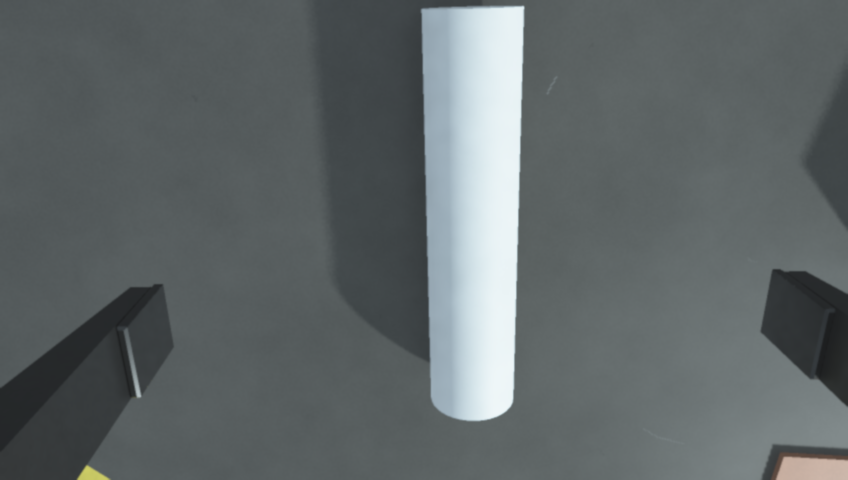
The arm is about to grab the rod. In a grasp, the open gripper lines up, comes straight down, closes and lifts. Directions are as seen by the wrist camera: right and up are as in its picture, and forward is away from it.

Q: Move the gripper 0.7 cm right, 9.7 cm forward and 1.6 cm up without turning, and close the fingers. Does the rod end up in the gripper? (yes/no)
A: yes
